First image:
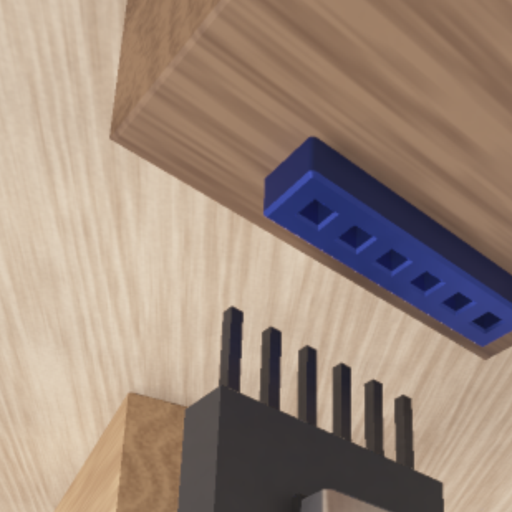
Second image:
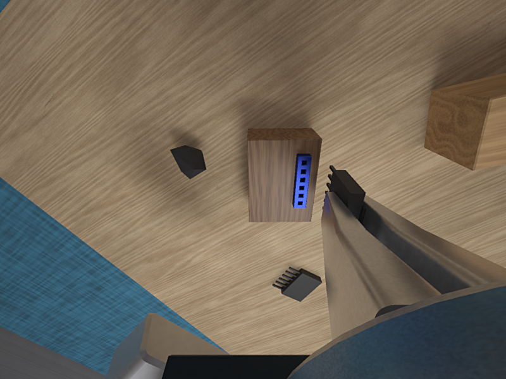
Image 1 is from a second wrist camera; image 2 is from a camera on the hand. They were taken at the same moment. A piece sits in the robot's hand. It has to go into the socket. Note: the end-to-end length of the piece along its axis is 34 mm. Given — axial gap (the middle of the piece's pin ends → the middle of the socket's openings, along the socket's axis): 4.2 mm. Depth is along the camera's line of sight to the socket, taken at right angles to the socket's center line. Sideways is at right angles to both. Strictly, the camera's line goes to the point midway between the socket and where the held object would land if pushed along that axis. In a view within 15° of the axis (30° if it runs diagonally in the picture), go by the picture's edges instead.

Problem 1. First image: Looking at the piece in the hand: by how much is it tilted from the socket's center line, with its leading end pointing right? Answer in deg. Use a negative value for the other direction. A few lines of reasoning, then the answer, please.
Leading end at (325, 359)
10 mm back along its center line: (324, 437)
If it were straight, that would be at (324, 437)
The difference has a component of 0.0 px left
At about 9.23 px/mm, that's 0.0 / 9.23 = 0.0 mm
Its back end leans asin(0.0 / 10) = 0° that way
So: 0
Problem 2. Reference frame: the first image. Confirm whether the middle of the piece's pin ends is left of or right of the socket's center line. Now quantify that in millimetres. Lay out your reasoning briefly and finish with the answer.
Leading end at (325, 359), socket at (409, 273)
Gap along the axis ≈ 4.2 mm
Pushed straight in, it lands at (325, 327)
Its miss has a component of 84.6 px left
Scale that way ≈ 9.16 px/mm
Offset = 84.6 / 9.16 = 9.2 mm
So: left, 9.2 mm
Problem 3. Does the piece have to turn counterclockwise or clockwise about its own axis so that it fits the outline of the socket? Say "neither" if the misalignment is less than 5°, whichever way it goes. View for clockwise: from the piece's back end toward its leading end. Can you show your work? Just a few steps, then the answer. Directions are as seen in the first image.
Across its leading end, its midline runs from (227, 308) to (407, 401)
Matched to the socket, that would run from (226, 309) to (408, 400)
So it's rolled about 1° clockwise
So: neither
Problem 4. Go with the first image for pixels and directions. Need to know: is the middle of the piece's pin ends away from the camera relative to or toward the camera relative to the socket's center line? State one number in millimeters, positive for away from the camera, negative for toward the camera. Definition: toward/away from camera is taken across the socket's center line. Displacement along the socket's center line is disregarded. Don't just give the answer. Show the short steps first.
The first image: leading end at (325, 359), socket at (409, 273)
The second image: leading end at (327, 188), socket at (302, 184)
Let g be the gap along the axis, d the offset away from the first image's camera, and s the offset to the right in the first image
s ≈ -9.2 mm
In the first image it looks 8.5 mm out along the axis: 0.78 g + 0.63 d + 0.04 s = 8.5
In the second image it looks 11.5 mm across the axis (right is positive): 0.94 d - 0.33 s = 11.5
Solving: g = 4.1 mm, d = 9.0 mm
So: 9.0
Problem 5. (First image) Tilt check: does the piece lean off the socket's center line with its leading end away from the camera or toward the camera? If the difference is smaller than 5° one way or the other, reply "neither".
neither
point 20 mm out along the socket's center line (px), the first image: (415, 443)
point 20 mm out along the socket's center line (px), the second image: (310, 202)
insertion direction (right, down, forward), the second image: [0.00, -0.48, 0.88]
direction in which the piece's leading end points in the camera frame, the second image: [0.00, -0.48, 0.88]
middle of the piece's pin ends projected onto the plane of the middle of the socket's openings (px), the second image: (325, 184)
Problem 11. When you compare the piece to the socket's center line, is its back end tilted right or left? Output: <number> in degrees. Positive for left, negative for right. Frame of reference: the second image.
0
